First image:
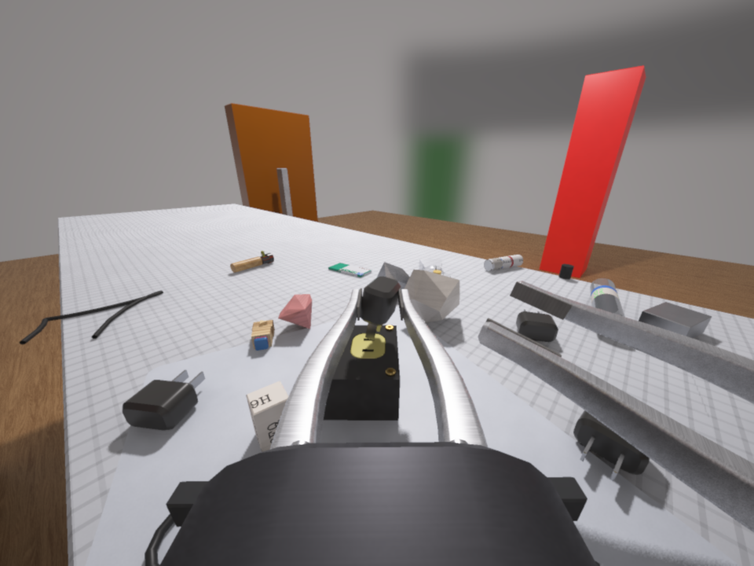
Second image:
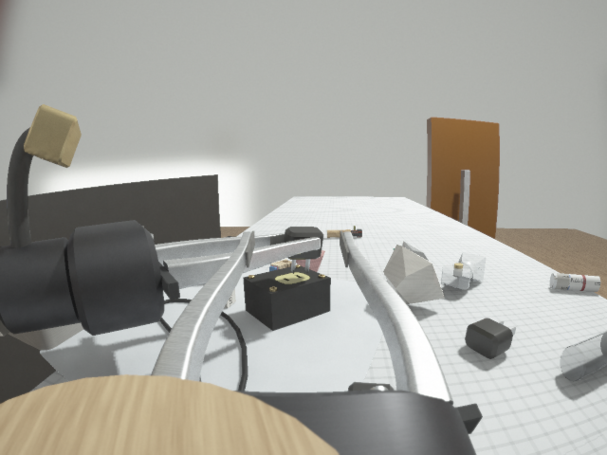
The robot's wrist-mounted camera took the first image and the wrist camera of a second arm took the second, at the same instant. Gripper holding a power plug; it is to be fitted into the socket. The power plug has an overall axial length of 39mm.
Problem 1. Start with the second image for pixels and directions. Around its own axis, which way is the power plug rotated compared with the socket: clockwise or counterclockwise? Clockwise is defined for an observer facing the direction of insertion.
clockwise
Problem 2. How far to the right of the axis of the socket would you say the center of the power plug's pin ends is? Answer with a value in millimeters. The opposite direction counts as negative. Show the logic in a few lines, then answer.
Tip at (299, 272), socket at (292, 277)
Gap along the axis ≈ 4.9 mm
Pushed straight in, it lands at (299, 277)
Its miss has a component of 7.3 px right
Scale that way ≈ 1.16 px/mm
Offset = 7.3 / 1.16 = 6.3 mm
Answer: 6.3
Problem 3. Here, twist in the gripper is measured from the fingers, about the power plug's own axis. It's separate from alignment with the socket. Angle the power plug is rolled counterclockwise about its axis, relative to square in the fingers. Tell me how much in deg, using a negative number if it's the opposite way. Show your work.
Across its tip, its midline runs from (291, 272) to (307, 271)
Square in the fingers, that would run from (293, 273) to (306, 270)
So it's rolled about 19° clockwise
Answer: -19
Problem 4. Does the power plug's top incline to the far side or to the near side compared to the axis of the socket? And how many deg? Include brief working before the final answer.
If it were straight, the power plug would be seen about 71° from end-on
It's seen about 63° from end-on
Its top leans 71 - 63 = 8° to the near side, so its tip points to the far side
Answer: 8° to the near side
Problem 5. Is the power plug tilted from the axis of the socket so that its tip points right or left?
left
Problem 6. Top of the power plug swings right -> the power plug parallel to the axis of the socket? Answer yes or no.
no
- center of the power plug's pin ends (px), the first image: (372, 334)
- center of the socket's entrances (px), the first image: (368, 344)
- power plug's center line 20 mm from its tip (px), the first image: (378, 309)
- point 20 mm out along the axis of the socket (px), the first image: (368, 319)
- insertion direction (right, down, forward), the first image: [-0.01, 0.92, 0.39]
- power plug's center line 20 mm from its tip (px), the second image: (302, 250)
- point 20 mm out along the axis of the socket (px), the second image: (291, 255)
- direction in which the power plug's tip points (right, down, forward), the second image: [-0.11, 0.94, 0.33]
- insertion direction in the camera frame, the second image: [0.01, 0.98, 0.18]
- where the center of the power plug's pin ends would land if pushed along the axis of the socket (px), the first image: (372, 340)
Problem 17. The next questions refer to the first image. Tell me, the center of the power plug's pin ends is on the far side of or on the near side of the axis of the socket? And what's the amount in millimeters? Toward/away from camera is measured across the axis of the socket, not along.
5.6 mm to the far side
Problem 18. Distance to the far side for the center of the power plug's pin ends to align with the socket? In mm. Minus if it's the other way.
-5.6
